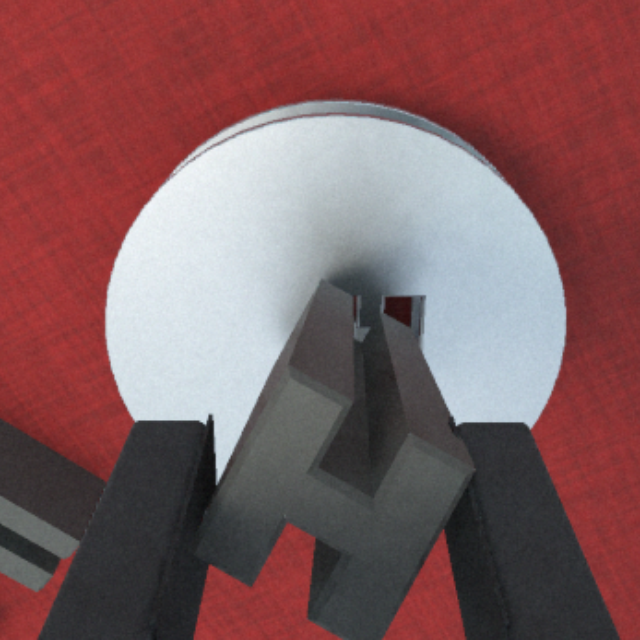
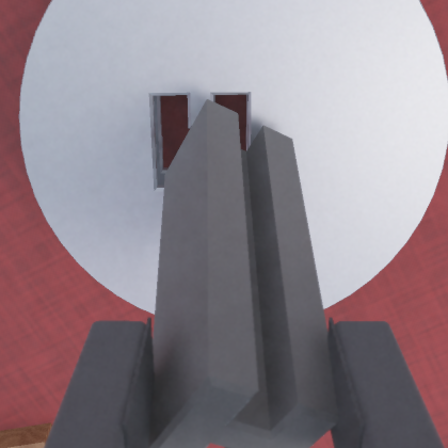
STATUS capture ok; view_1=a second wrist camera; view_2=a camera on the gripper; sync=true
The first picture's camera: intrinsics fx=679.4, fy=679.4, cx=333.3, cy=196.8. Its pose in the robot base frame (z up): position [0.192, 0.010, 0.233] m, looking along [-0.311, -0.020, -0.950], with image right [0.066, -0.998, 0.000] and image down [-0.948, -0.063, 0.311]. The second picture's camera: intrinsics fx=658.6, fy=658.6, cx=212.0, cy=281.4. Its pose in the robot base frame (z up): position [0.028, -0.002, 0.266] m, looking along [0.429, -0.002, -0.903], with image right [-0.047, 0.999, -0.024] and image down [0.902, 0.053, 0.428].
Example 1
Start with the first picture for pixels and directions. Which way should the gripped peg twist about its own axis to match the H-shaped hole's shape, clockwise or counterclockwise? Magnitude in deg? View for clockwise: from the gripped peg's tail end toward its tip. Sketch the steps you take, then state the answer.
Across its tip, its midline runs from (300, 324) to (382, 370)
Matched to the H-shaped hole, that would run from (294, 346) to (388, 348)
So it's rolled about 28° clockwise
=> counterclockwise, 28°

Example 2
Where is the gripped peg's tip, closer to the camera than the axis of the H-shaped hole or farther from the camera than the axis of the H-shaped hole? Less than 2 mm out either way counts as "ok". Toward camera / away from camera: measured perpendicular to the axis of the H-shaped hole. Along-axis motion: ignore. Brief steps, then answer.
The first picture: tip at (341, 347), H-shaped hole at (369, 343)
The second picture: tip at (227, 154), H-shaped hole at (201, 143)
Let g be the gap along the axis, d the offset away from the first picture's camera, and s the offset to the right in the first picture
s ≈ -8.9 mm
In the first picture it looks 0.5 mm out along the axis: 0.51 g + 0.86 d + 0.03 s = 0.5
In the second picture it looks 2.1 mm out along the axis: 0.24 g - 0.94 d + 0.24 s = 2.1
Solving: g = 6.4 mm, d = -2.9 mm
=> closer

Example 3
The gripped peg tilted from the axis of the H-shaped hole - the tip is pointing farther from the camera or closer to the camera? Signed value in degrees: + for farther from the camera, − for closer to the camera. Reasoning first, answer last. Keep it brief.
Tip at (341, 347)
50 mm back along its center line: (338, 393)
If it were straight, that would be at (343, 456)
The difference has a component of 56.4 px closer to the camera
At about 3.58 px/mm, that's 56.4 / 3.58 = 15.8 mm
Its tail end leans asin(15.8 / 50) = 18° that way, so its tip points farther from the camera
=> +18

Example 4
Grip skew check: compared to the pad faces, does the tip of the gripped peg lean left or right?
right

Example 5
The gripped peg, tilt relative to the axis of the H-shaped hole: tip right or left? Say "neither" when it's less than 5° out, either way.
neither

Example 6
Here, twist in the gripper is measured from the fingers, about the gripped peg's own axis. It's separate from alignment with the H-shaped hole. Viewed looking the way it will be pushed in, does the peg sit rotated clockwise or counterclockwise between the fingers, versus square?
clockwise

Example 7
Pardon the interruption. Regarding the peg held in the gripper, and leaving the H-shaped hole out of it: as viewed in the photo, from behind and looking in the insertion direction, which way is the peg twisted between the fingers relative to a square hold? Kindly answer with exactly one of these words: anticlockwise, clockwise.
clockwise
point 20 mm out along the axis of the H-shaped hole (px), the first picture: (373, 378)
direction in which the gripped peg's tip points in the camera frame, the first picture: [0.03, 0.00, 1.00]
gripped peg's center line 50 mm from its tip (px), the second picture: (232, 253)
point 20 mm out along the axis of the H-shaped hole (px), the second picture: (198, 158)
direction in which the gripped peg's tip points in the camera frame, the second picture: [-0.01, -0.69, 0.72]
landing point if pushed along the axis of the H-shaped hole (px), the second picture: (227, 149)
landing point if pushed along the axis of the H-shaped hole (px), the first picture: (341, 336)

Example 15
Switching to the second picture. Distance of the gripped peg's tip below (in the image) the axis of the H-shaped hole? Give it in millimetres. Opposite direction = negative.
+2.2

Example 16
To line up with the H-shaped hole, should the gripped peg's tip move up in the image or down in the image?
up

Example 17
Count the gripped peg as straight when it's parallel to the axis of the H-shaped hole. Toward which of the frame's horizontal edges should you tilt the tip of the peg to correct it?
Toward the bottom edge

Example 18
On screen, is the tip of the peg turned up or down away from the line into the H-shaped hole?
up
